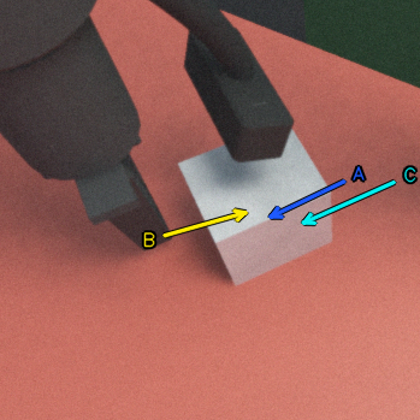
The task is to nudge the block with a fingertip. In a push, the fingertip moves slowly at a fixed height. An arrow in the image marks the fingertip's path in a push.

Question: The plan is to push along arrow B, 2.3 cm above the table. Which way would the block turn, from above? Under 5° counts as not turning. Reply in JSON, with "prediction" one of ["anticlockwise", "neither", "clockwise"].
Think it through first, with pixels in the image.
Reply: The push goes from [164, 235] to [245, 212].
In the image, it goes mostly right.
The center of mass is at [260, 205]. Projected to the push's height, it's at [261, 209].
The push's line passes through the center of mass.
Pushing right, through the center of mass, slides it with almost no turn.
Answer: {"prediction": "neither"}
